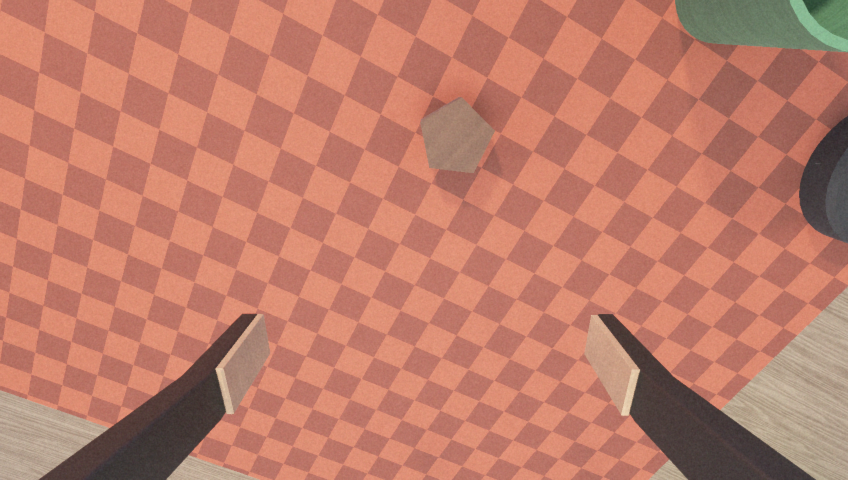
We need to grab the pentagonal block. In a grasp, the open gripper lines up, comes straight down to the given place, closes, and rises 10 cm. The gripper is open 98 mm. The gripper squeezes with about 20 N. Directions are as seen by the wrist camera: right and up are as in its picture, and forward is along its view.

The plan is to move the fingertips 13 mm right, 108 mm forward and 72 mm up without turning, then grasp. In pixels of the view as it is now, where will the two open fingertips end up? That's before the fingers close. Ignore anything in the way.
(365, 167) and (530, 167)

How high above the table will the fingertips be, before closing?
10 mm

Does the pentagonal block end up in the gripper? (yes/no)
yes
